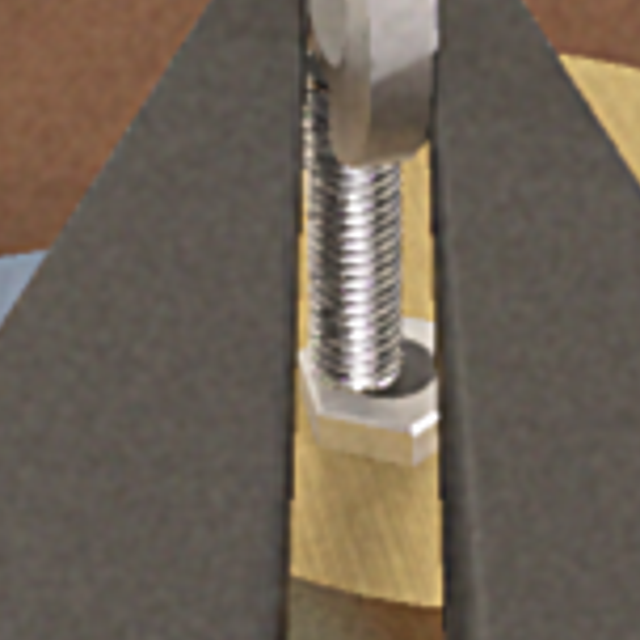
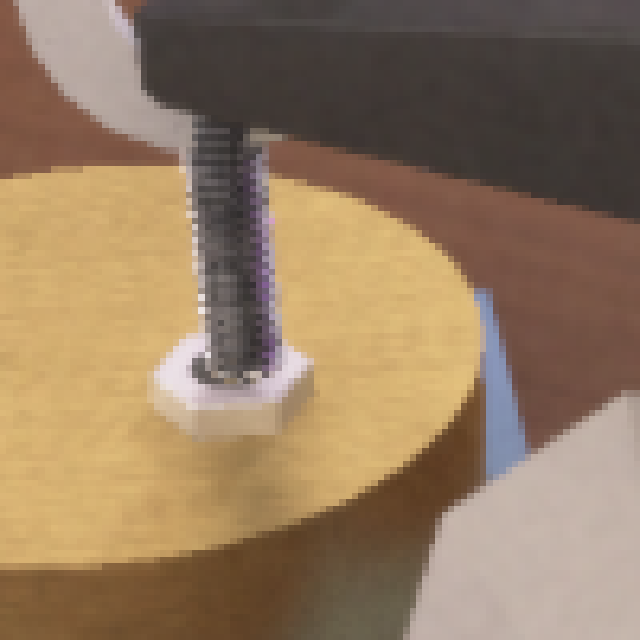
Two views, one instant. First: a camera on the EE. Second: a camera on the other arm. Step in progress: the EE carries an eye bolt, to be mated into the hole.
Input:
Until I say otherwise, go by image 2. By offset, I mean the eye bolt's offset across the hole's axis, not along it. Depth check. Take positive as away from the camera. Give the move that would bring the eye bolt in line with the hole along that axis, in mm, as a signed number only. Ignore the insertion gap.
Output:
+3
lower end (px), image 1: (356, 363)
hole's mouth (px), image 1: (389, 366)
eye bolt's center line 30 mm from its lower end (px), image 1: (351, 63)
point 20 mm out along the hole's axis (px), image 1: (390, 175)
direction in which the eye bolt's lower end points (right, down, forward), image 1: [0.01, 0.86, 0.52]
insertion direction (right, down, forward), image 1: [0.00, 0.86, 0.52]
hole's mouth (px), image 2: (230, 366)
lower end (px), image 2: (245, 362)
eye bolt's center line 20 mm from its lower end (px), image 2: (226, 180)
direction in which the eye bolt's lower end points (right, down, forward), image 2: [0.01, 0.74, 0.67]
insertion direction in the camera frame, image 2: [0.01, 0.75, 0.66]
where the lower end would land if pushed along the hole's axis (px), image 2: (247, 381)
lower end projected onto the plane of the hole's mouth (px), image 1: (356, 383)
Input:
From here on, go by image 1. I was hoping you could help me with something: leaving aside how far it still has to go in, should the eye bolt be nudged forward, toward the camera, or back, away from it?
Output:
back
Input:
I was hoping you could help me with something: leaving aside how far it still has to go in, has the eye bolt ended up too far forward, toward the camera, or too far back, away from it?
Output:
forward
